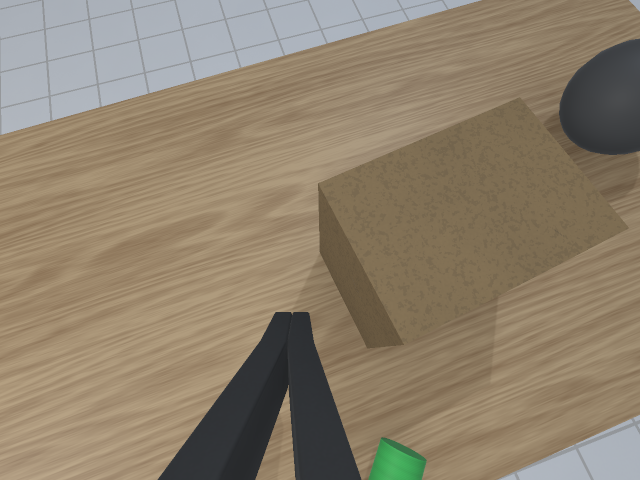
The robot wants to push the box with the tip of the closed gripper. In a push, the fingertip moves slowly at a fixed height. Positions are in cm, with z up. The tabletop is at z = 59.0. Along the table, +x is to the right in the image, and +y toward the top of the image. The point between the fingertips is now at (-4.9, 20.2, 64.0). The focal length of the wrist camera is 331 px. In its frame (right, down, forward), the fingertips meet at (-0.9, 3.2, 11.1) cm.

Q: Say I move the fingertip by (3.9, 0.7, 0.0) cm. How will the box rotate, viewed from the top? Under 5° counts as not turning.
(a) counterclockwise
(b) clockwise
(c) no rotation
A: a
